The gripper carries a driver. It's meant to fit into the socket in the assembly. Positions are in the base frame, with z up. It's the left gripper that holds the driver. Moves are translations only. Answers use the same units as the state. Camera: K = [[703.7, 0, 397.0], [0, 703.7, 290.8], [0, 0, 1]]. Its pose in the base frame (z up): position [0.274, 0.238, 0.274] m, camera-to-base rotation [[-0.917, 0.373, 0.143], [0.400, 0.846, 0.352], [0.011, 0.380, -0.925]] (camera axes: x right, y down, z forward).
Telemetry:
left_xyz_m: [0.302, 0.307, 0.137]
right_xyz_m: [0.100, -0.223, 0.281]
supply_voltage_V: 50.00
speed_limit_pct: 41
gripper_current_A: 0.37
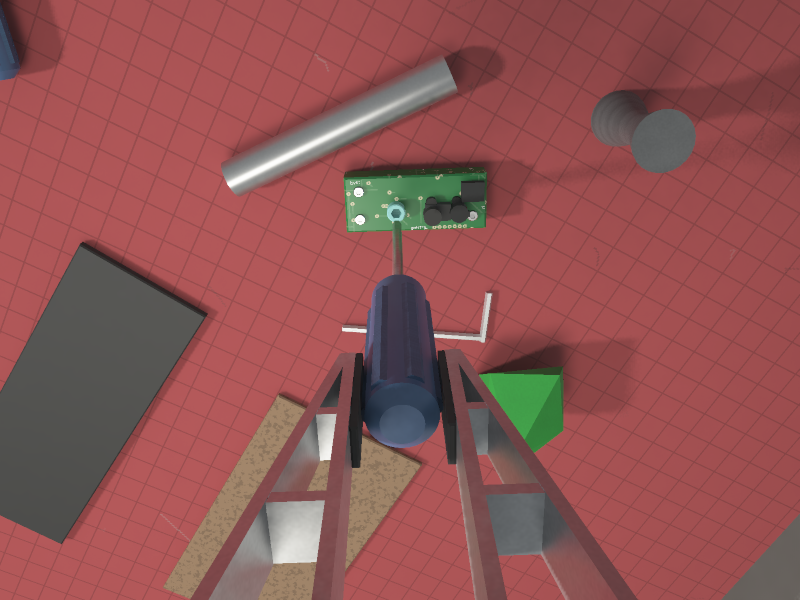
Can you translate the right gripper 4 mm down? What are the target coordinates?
[0.100, -0.223, 0.277]

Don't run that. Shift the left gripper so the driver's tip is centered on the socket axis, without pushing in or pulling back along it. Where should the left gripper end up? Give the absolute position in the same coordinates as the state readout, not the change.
[0.302, 0.307, 0.137]
